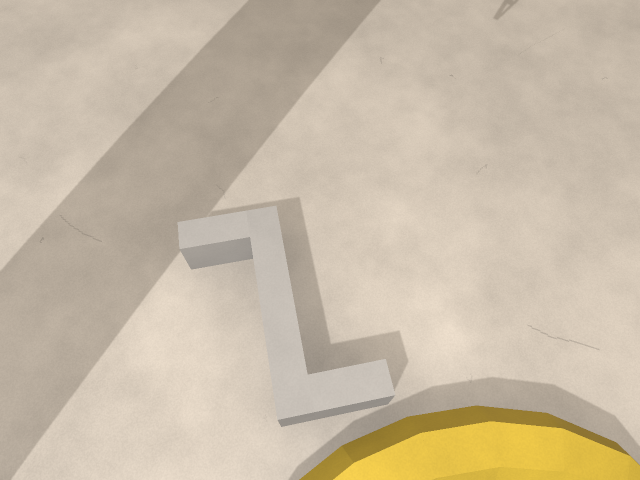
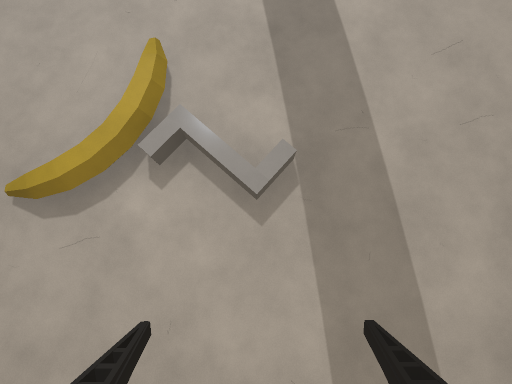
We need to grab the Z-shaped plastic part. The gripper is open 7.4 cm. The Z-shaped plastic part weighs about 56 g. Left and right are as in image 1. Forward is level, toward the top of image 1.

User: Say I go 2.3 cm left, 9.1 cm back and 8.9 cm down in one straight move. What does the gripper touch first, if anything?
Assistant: Nothing
